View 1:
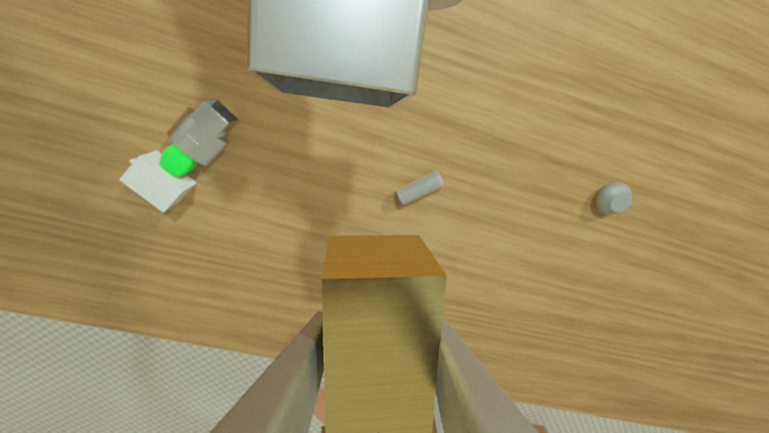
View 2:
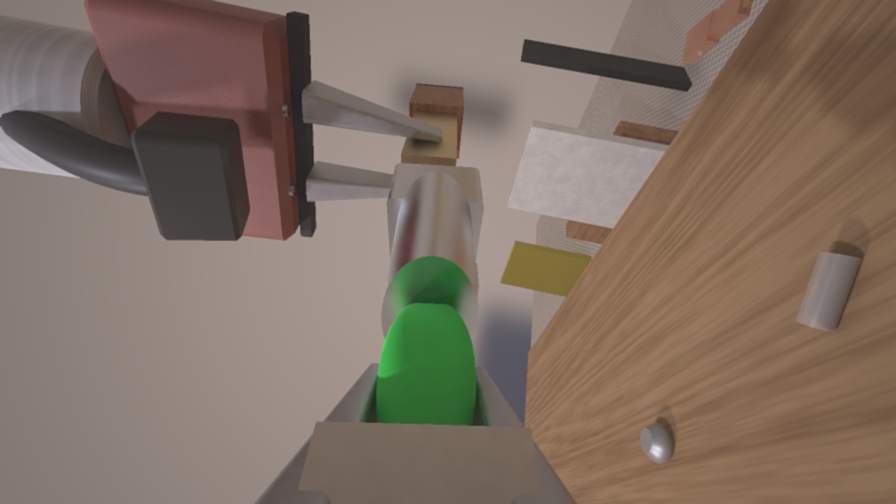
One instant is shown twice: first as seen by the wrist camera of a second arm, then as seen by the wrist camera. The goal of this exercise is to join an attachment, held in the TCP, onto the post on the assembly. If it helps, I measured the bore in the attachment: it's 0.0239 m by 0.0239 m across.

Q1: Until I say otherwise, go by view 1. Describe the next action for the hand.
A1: Swing the attachment's tail end 5° to the left, pivoting on its leading end. Shift the attachment 9 mm to the right and 4 mm toward the viewer. Then push it straight on.

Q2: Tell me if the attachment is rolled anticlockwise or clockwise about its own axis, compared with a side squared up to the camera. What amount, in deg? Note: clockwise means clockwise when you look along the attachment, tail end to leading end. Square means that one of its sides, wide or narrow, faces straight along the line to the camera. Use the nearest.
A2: 2° clockwise

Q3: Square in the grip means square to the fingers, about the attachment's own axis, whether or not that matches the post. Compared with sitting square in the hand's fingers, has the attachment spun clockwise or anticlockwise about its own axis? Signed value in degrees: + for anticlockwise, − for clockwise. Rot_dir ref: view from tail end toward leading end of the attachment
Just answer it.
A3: 0
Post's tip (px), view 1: (379,252)
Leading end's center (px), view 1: (336,93)
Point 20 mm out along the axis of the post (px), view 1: (382,155)
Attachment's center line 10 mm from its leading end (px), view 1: (340,35)
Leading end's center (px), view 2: (435,200)
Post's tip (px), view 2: (427,181)
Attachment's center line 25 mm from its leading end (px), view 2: (433,251)
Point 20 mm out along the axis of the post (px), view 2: (424,205)
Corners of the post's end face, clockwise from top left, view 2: (400,154), (456,158), (452,207), (401,203)
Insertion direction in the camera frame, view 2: [0.02, -0.60, 0.80]
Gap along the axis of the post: 31 mm
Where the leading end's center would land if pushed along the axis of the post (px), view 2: (439,162)
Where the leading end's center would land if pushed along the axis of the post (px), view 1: (337,245)

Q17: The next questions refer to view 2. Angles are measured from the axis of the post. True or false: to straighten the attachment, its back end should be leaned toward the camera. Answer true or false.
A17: true

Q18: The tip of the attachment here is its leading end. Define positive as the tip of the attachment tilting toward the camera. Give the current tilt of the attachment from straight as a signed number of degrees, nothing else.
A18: 5
